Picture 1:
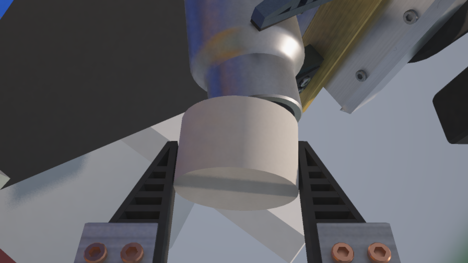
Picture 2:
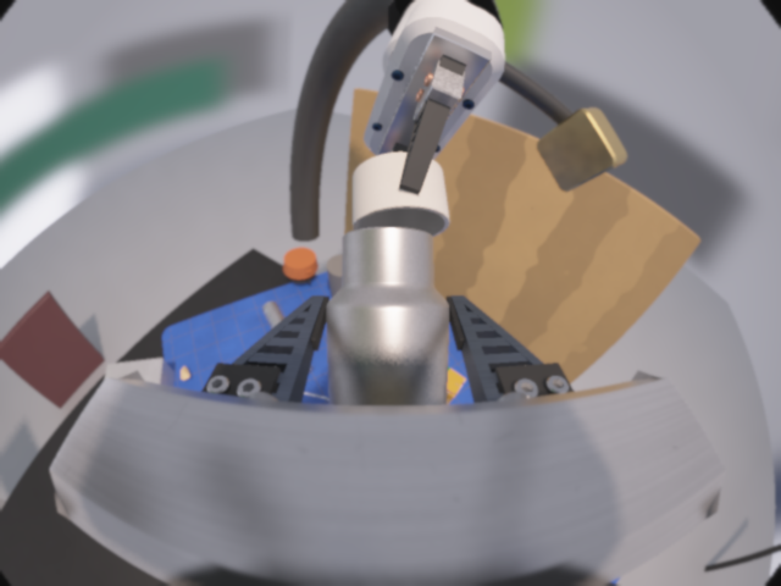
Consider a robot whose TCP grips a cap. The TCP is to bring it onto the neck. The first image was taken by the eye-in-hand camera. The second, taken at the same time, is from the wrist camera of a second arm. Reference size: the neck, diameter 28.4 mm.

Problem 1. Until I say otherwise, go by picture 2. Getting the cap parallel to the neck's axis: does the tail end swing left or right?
right
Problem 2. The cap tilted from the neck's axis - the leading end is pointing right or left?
right
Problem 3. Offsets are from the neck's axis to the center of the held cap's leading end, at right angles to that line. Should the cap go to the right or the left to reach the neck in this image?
The left
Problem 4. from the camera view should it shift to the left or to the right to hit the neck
to the left
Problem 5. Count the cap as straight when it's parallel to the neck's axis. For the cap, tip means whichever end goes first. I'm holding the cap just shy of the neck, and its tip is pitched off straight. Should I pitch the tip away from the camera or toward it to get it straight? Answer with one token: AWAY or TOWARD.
AWAY
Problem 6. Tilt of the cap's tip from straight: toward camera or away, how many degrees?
Toward, 10°
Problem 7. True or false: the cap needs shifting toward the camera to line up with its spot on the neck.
True
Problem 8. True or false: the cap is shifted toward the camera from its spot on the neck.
False
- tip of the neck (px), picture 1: (256, 121)
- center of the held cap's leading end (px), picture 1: (239, 126)
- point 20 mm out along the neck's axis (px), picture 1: (266, 182)
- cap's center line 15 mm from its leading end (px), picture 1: (236, 175)
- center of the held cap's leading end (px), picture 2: (401, 227)
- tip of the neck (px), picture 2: (387, 236)
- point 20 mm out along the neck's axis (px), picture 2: (387, 177)
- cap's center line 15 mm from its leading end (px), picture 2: (398, 189)
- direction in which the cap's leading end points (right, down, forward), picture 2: [0.05, 0.99, -0.16]
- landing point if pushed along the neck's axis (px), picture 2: (401, 240)
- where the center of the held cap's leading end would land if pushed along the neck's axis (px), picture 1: (237, 112)
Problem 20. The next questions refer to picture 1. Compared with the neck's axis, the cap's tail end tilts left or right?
left
